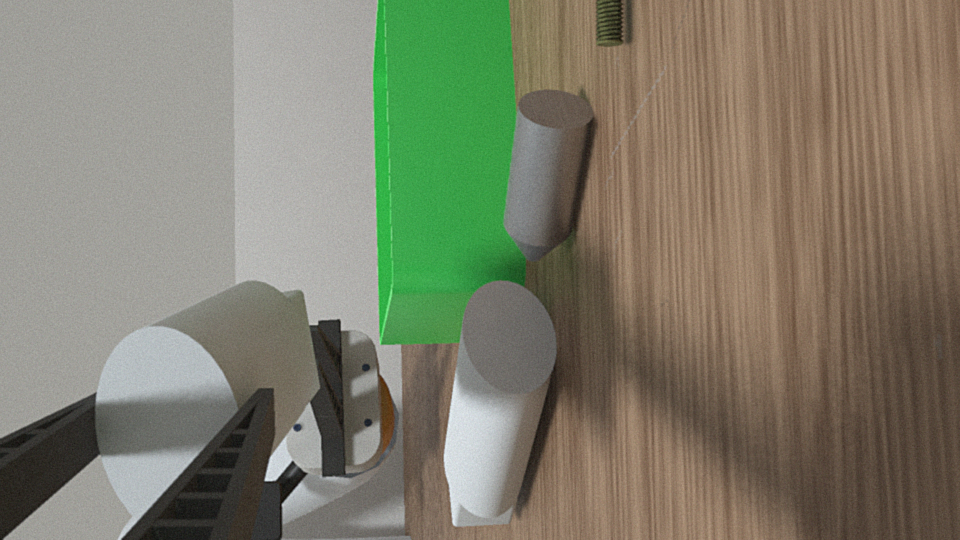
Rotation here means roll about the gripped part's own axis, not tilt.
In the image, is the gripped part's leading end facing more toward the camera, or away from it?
Away

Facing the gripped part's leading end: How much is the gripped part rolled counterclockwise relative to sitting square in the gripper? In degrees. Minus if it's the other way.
-9

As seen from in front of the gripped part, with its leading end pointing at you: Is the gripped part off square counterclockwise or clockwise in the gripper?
Clockwise
